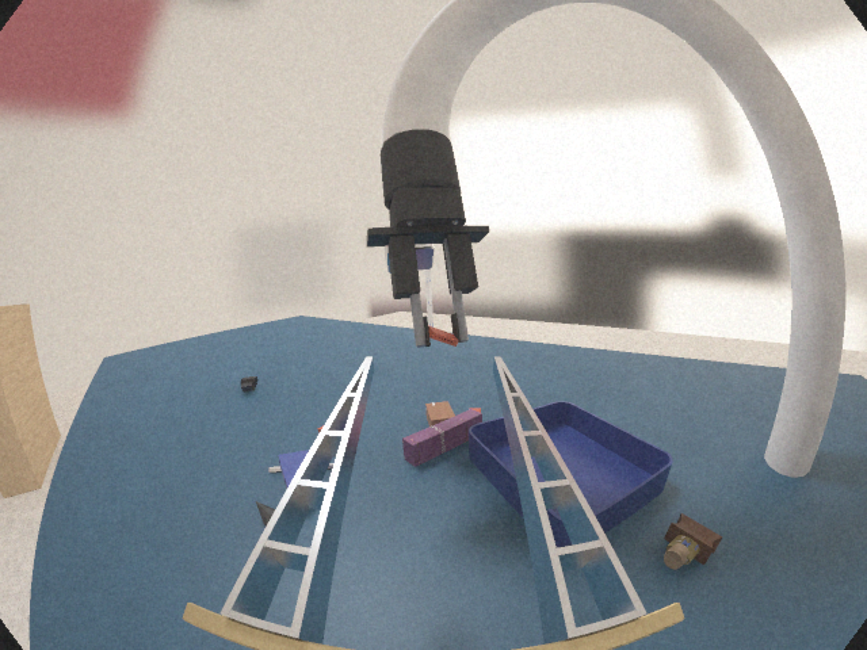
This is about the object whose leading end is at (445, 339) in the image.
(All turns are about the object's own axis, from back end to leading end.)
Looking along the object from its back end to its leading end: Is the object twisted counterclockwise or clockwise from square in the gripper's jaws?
Counterclockwise

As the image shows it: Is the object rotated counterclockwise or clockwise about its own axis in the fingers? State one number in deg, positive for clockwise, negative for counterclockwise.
24.9

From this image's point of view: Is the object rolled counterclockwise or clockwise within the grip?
Clockwise

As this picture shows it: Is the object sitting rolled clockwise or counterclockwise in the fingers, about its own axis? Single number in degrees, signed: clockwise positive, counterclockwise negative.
24.9
